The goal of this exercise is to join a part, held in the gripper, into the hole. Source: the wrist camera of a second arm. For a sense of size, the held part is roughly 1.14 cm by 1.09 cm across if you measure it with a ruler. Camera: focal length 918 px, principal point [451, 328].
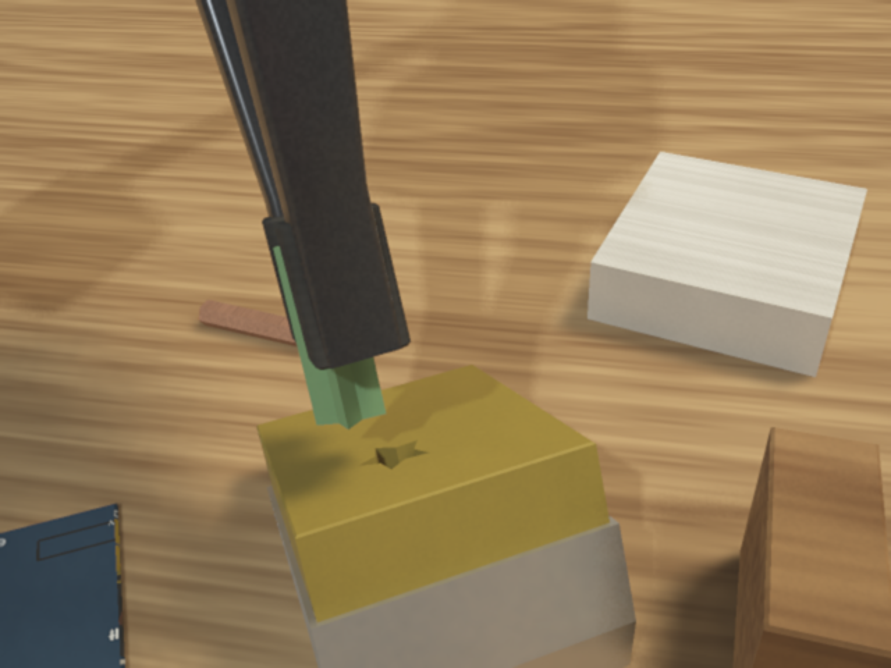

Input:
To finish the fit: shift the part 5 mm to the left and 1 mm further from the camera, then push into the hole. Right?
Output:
Not yet. That move goes the wrong way. Swing the part's tail end 4 degrees further from the camera, pivoting on its tip. Move the part 5 mm to the right and 1 mm further from the camera. Then slide it straight in.
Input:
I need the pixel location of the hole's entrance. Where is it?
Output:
[394, 454]
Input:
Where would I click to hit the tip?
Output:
[352, 415]
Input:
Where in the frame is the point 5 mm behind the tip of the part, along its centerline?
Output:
[345, 386]
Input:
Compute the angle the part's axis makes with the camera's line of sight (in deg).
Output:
69 degrees
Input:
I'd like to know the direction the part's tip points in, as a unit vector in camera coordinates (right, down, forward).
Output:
[0.18, 0.94, 0.29]
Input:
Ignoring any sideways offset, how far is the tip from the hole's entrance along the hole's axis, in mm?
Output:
9 mm
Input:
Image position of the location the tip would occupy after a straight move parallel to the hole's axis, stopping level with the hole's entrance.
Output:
[364, 463]
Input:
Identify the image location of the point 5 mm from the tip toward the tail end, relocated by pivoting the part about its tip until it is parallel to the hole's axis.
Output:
[345, 386]
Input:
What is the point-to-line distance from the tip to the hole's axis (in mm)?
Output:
5 mm
